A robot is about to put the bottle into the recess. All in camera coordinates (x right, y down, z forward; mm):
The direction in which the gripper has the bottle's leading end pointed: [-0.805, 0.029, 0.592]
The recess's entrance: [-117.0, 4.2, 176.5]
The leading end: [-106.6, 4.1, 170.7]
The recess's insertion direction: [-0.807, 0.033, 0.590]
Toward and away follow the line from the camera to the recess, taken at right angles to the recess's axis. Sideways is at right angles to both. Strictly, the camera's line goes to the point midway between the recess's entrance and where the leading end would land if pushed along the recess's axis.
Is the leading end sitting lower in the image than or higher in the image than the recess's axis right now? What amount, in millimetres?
lower, 0.3 mm
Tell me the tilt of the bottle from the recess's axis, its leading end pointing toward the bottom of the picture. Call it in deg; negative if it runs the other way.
-0.2
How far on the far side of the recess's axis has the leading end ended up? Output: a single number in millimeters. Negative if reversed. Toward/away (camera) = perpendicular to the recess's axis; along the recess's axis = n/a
+1.5
